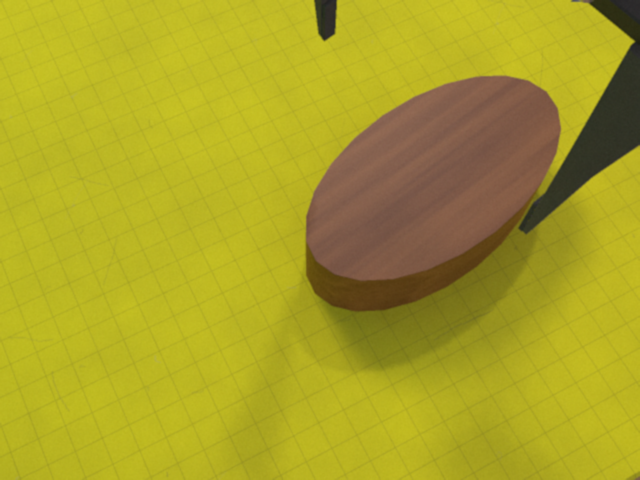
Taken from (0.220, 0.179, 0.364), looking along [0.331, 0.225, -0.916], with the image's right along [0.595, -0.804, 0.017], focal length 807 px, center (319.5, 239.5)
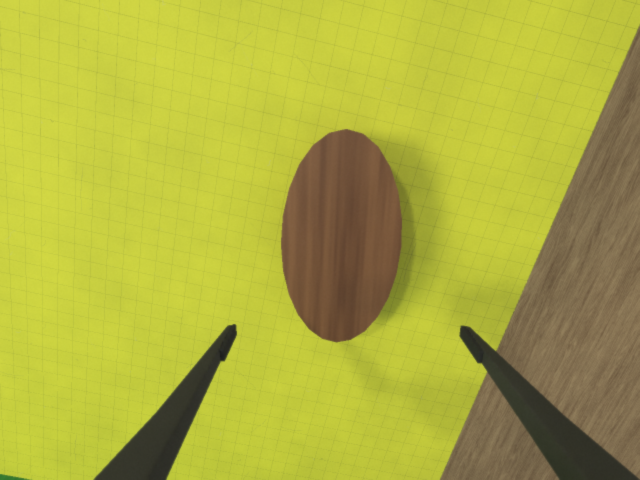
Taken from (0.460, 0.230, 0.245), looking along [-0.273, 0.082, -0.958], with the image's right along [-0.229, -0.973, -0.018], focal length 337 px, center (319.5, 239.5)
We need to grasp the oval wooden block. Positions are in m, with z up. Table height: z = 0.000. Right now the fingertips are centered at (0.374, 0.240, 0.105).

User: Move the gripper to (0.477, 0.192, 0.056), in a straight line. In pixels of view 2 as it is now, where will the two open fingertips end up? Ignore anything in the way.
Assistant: (290, 89) and (494, 87)

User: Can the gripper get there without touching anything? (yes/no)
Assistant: yes

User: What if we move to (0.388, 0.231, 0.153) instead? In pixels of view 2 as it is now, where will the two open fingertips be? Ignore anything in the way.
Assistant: (214, 367) and (542, 370)

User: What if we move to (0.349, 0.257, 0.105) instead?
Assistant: (219, 379) and (430, 381)

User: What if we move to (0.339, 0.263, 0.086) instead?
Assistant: (224, 373) and (411, 375)

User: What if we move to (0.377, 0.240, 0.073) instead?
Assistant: (249, 293) and (437, 294)

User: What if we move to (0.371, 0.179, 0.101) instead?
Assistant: (363, 306) and (588, 306)

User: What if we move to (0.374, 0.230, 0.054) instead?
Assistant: (274, 281) and (445, 282)

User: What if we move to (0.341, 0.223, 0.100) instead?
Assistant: (289, 374) and (497, 376)

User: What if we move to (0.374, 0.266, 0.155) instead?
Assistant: (125, 424) and (437, 427)
